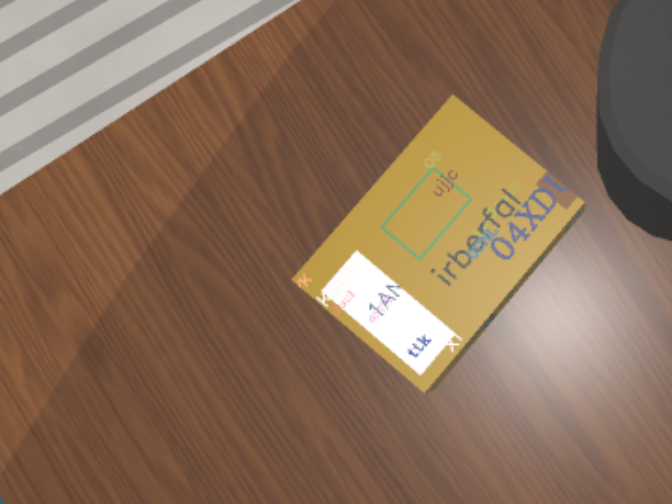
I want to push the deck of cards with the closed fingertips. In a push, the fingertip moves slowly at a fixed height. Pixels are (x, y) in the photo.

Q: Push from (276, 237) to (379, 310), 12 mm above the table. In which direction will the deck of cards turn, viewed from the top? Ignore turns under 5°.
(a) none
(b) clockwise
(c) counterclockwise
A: c
